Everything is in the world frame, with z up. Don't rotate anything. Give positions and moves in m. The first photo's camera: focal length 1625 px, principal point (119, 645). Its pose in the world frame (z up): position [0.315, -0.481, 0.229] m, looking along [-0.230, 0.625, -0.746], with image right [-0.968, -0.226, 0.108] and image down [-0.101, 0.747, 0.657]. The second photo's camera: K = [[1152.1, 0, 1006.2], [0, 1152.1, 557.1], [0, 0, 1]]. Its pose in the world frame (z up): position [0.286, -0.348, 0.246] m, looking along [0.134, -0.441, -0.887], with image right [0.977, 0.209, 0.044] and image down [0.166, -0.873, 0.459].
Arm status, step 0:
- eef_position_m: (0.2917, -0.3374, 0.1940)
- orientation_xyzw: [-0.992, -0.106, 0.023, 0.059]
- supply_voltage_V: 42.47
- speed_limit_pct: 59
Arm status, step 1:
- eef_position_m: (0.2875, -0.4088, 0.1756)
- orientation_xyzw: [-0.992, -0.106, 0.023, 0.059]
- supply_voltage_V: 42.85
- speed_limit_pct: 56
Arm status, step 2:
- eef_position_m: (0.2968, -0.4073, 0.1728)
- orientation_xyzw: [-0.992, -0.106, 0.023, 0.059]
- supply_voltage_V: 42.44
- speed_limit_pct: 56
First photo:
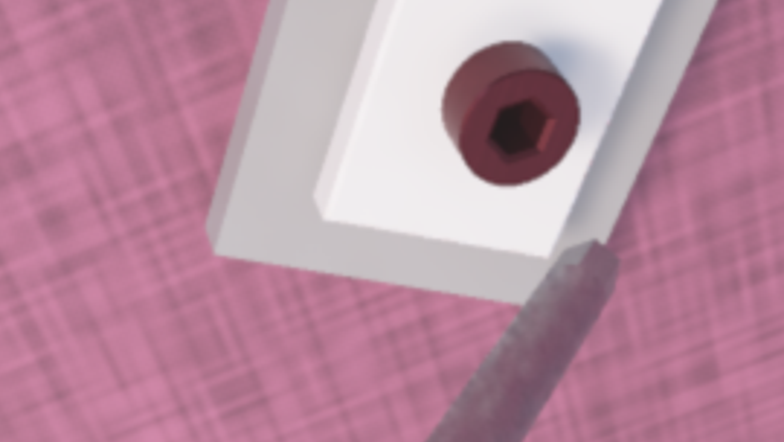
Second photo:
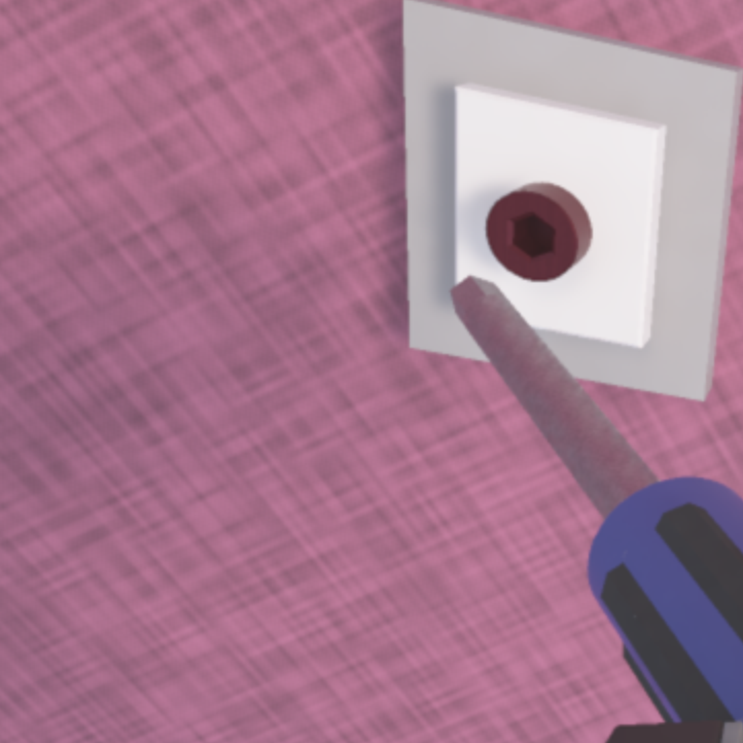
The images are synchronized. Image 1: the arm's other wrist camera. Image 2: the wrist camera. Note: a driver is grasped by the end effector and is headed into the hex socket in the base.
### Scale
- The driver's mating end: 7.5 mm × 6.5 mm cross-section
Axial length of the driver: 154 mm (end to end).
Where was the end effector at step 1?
(0.2875, -0.4088, 0.1756)
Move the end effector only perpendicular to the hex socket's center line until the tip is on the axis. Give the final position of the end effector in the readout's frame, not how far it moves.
(0.2930, -0.4073, 0.1728)
